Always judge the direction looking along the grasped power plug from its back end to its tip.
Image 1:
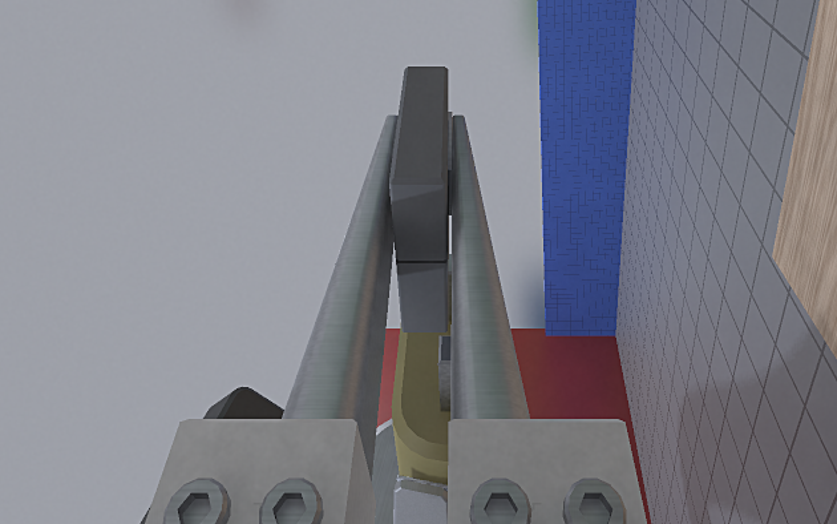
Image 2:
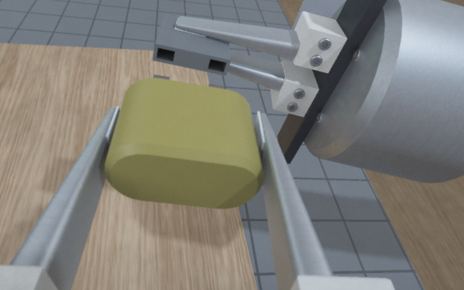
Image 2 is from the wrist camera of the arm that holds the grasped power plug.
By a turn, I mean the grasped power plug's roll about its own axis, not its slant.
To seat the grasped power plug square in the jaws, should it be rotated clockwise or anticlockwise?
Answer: Anticlockwise
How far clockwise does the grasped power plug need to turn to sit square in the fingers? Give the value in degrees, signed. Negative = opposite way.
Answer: -10
